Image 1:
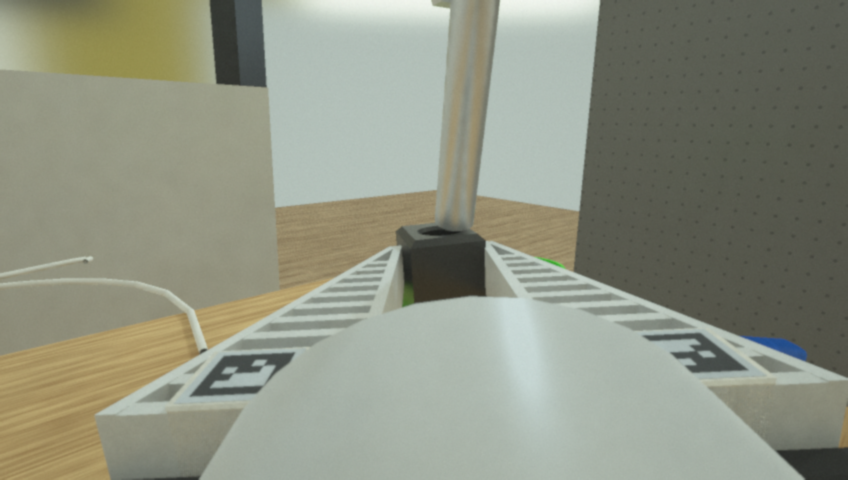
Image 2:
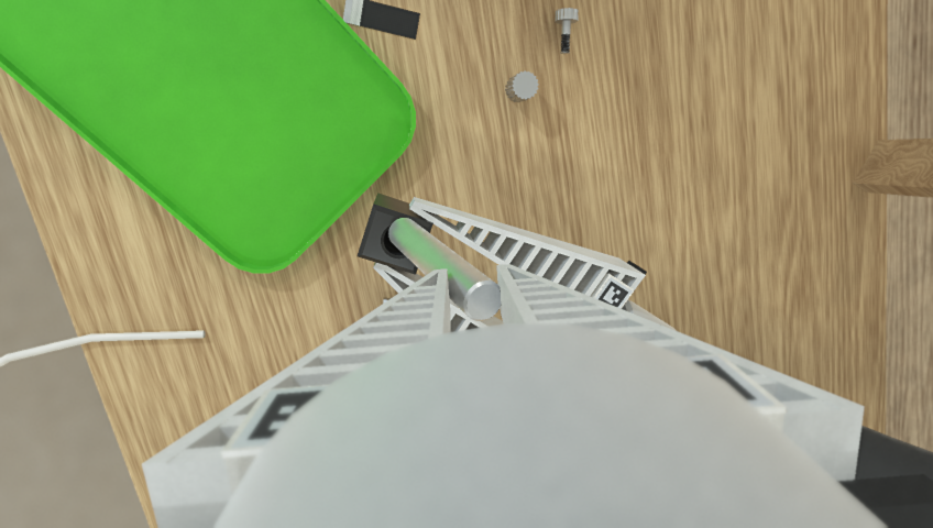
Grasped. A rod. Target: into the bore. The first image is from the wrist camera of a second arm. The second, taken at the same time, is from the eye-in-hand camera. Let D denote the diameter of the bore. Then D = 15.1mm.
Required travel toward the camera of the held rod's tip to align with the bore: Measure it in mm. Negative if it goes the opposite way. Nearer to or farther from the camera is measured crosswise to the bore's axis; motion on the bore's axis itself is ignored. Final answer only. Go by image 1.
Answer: 1.2
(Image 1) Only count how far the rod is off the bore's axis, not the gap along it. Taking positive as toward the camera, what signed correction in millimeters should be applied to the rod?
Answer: +1.2 mm
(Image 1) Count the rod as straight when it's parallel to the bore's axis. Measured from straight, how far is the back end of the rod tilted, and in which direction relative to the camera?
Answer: 17°, toward the camera
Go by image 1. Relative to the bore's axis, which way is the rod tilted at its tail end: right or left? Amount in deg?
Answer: Right, 7 degrees
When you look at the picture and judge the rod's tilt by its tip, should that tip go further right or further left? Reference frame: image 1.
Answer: The tip should go further right.
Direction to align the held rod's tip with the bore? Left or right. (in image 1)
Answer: Left
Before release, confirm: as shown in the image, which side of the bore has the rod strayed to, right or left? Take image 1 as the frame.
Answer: Right
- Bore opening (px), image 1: (440, 230)
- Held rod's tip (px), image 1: (453, 223)
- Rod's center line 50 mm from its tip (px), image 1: (466, 89)
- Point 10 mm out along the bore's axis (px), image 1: (438, 204)
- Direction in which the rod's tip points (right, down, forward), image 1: [-0.05, 0.85, 0.52]
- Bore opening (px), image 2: (399, 241)
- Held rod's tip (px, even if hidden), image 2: (402, 232)
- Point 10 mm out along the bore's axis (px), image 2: (398, 245)
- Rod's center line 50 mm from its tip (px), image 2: (440, 264)
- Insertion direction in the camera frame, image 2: [-0.11, -0.26, 0.96]
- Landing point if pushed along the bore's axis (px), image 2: (402, 231)
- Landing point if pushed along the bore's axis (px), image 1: (454, 229)
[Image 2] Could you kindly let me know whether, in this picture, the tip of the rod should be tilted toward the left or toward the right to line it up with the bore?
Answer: The tip should be tilted toward the right.
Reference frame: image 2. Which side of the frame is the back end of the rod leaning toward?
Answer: Right
